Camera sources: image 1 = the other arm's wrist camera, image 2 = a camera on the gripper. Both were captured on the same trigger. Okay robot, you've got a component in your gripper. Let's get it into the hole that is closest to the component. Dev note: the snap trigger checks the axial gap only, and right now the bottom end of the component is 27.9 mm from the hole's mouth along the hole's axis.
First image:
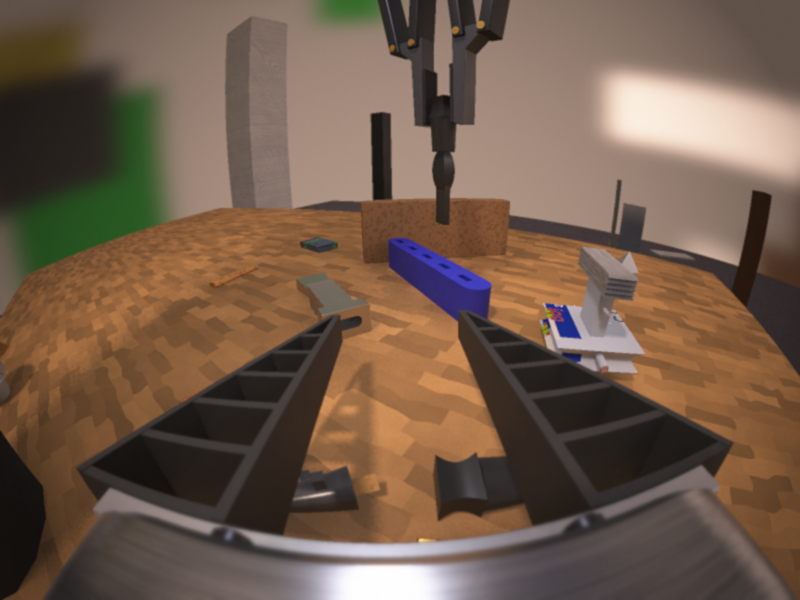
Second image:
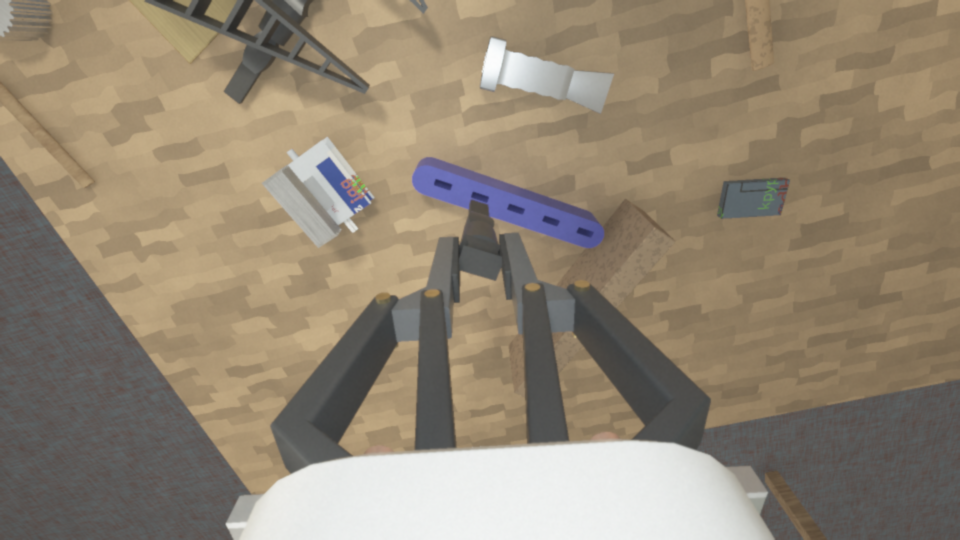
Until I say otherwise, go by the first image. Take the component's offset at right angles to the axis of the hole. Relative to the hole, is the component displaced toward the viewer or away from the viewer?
Toward the viewer
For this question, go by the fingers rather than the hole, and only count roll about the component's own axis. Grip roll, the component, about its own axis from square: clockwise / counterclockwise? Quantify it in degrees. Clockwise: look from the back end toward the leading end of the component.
21° clockwise
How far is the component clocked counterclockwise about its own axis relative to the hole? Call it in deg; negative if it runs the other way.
+1
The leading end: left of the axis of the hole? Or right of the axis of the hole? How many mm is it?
2 mm left
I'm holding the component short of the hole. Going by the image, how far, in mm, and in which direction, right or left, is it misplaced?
2 mm, left
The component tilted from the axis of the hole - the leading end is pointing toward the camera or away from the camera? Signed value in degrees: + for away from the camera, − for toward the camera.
+1
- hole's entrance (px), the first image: (444, 266)
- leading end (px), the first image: (442, 223)
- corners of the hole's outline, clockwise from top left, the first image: (437, 264), (442, 263), (451, 268), (445, 269)
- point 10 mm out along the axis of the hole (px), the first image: (444, 250)
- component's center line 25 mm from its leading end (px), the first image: (443, 181)
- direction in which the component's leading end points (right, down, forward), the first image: [0.01, 0.90, 0.43]
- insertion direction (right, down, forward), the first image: [0.01, 0.91, 0.42]
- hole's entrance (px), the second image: (480, 197)
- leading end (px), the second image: (478, 204)
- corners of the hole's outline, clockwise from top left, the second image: (472, 191), (489, 196), (487, 203), (470, 197)
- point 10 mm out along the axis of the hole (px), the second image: (480, 202)
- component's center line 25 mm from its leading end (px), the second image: (479, 220)
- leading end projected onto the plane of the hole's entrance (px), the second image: (478, 189)
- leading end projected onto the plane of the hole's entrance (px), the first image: (441, 268)
